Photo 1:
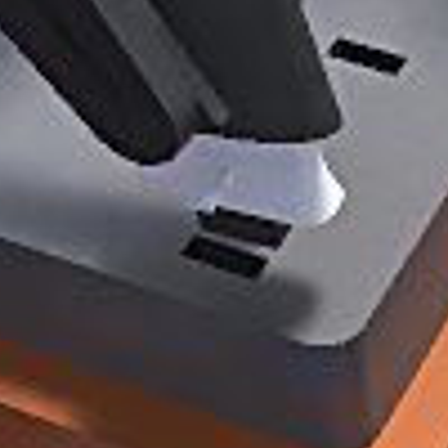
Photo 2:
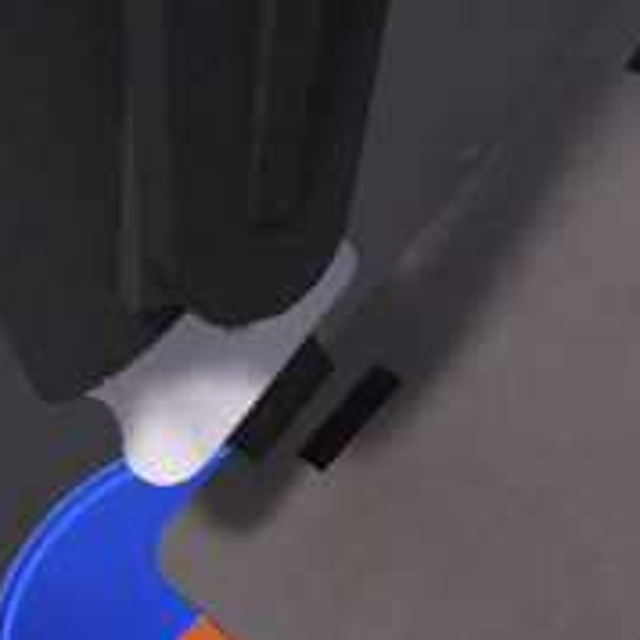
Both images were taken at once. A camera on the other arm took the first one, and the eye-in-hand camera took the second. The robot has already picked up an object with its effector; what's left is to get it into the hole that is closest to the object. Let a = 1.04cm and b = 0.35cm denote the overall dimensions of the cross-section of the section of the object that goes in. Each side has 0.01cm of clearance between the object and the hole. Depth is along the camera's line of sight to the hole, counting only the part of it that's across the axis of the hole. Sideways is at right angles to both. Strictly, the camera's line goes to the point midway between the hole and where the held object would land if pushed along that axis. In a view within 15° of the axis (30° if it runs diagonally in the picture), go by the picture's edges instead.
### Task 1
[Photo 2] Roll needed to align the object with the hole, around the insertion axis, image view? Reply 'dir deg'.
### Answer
cw 5
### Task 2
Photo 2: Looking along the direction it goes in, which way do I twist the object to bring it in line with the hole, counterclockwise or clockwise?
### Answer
Twist it 5° clockwise.
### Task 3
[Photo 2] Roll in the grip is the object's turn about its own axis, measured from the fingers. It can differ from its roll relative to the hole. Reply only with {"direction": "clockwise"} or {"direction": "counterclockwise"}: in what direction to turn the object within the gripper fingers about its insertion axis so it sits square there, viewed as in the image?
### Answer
{"direction": "clockwise"}
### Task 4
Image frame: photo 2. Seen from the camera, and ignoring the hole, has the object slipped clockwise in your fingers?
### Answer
No
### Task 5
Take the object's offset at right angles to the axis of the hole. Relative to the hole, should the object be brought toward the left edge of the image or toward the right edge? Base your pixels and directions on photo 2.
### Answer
It should be brought toward the right edge.
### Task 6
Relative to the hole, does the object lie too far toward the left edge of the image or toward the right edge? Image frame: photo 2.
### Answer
It lies too far toward the left edge.
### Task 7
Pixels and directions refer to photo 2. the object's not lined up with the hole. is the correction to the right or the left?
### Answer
to the right
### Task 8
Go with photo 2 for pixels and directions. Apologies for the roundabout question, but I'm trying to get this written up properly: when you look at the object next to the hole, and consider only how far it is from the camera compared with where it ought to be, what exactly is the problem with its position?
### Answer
It's too close to the camera
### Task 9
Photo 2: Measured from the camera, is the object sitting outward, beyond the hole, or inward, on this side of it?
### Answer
Inward
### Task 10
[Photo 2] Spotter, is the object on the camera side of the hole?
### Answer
Yes
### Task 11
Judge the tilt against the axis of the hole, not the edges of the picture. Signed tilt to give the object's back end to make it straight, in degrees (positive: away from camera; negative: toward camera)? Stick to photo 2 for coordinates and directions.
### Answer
+2°
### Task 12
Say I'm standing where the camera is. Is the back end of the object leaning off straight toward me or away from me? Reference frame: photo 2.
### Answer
Toward
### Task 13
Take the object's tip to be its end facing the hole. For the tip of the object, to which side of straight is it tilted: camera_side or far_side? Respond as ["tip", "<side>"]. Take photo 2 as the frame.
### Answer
["tip", "far_side"]
